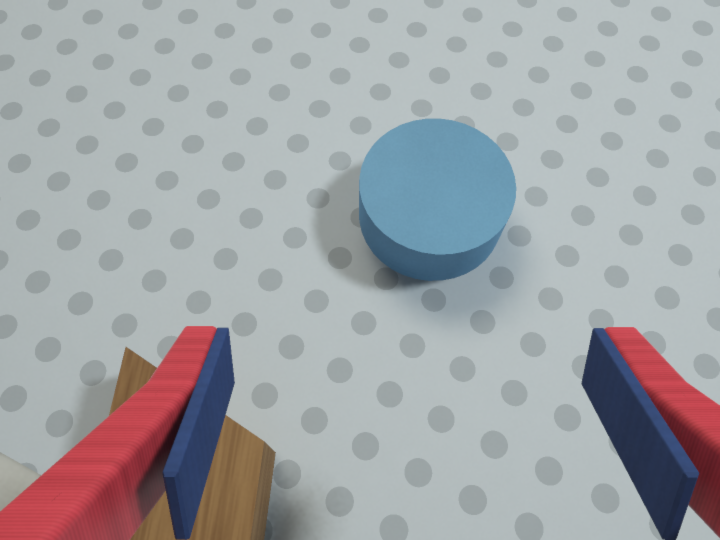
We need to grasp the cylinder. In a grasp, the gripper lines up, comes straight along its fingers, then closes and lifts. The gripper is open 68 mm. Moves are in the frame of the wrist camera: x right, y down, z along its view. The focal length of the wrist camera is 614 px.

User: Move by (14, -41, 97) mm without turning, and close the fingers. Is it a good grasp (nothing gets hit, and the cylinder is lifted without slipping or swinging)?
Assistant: Yes.

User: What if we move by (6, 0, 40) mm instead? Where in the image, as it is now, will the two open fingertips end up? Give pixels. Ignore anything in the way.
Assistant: (287, 333) and (552, 334)
